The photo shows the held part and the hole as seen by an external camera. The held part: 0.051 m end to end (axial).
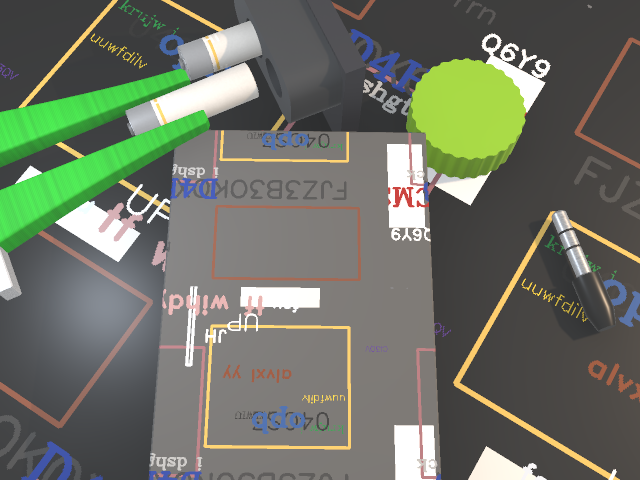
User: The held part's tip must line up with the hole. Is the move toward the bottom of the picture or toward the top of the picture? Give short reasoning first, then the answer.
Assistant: Tip at (252, 79), hole at (273, 78)
Gap along the axis ≈ 9.0 mm
Pushed straight in, it lands at (273, 71)
Its miss has a component of 6.1 px toward the top of the picture
Scale that way ≈ 2.58 px/mm
Offset = 6.1 / 2.58 = 2.4 mm
Answer: down

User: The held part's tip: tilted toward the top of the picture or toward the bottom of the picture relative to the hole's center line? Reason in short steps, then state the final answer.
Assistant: Tip at (252, 79)
50 mm back along its center line: (132, 128)
If it were straight, that would be at (130, 124)
The difference has a component of 4.4 px toward the bottom of the picture
At about 2.67 px/mm, that's 4.4 / 2.67 = 1.6 mm
Its back end leans asin(1.6 / 50) = 2° that way, so its tip points toward the top of the picture
Answer: up

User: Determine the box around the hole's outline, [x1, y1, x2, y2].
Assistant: [265, 57, 282, 98]

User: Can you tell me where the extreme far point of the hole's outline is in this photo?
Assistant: (270, 79)

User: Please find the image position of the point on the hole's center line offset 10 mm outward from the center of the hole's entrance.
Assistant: (250, 86)

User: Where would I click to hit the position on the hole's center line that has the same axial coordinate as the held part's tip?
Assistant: (252, 85)
